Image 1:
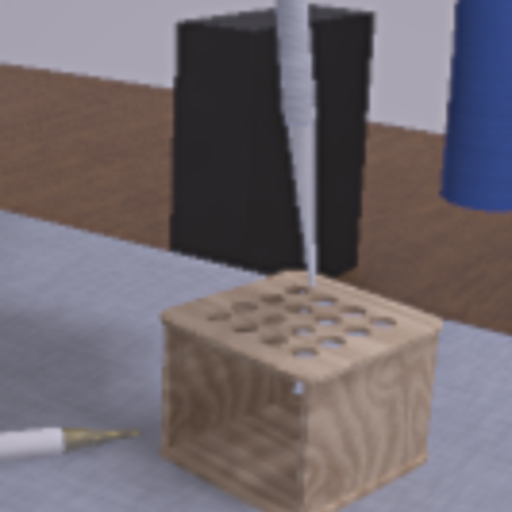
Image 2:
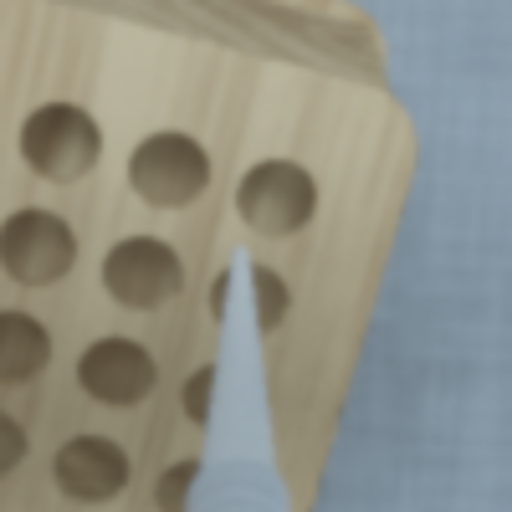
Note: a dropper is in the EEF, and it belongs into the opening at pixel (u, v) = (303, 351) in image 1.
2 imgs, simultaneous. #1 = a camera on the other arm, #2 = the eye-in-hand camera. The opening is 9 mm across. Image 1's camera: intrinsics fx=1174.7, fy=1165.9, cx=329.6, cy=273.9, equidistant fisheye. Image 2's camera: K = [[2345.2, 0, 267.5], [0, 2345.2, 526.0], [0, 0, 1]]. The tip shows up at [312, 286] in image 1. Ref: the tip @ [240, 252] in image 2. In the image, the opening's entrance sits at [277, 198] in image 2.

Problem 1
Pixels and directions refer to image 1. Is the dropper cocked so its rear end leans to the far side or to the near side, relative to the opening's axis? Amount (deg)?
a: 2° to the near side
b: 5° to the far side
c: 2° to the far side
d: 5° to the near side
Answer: b
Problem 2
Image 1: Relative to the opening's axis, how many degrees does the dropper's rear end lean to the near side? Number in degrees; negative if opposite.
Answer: -5
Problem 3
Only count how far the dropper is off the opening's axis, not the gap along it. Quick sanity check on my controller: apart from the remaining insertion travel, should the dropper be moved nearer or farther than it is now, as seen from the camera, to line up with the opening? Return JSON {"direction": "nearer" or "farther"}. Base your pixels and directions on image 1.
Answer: {"direction": "nearer"}
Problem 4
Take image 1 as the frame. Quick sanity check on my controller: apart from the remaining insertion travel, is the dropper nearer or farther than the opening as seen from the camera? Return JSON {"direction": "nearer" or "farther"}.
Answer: {"direction": "farther"}
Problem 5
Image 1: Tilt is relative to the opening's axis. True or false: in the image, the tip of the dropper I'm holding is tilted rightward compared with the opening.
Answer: True
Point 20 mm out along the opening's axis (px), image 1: [307, 287]
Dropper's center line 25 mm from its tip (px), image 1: [306, 200]
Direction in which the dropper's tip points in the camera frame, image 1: [0.07, 0.97, 0.25]
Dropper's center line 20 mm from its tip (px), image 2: [239, 346]
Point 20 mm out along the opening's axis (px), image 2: [282, 252]
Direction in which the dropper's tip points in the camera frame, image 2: [-0.01, -0.54, 0.84]
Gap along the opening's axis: 1.9 cm
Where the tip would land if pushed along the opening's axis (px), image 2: [238, 201]
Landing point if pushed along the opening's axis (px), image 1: [309, 346]
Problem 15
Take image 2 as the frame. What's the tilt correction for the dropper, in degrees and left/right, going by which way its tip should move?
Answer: 2° left
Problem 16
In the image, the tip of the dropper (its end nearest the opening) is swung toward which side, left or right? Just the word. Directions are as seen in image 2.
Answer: right
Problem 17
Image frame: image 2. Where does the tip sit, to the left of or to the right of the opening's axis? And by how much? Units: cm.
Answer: 0.4 cm left
